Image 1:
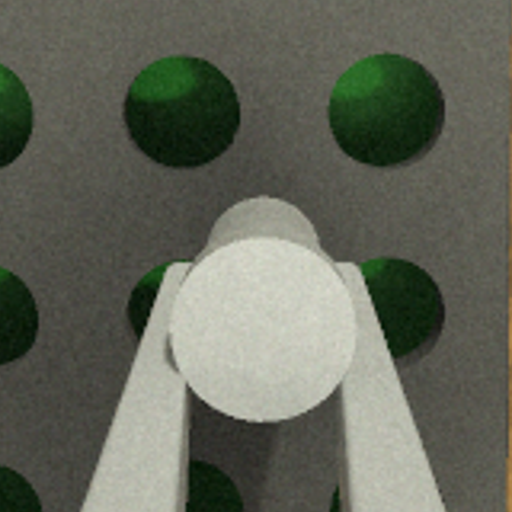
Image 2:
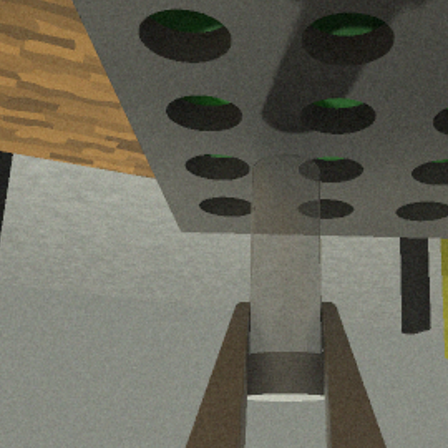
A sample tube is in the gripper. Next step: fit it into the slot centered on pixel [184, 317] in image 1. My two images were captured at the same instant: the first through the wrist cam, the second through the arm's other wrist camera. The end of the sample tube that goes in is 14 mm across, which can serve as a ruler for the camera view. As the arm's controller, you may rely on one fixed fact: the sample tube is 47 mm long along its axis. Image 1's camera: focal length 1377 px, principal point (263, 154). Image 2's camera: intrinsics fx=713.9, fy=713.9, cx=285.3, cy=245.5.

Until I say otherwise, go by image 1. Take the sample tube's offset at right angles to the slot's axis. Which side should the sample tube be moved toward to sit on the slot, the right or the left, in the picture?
left

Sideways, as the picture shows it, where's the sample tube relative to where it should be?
Too far right

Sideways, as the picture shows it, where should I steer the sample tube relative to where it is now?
Further left

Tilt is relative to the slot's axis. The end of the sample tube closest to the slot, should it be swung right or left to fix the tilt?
It should be swung left.

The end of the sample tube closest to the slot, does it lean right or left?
It leans right.

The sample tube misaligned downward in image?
No
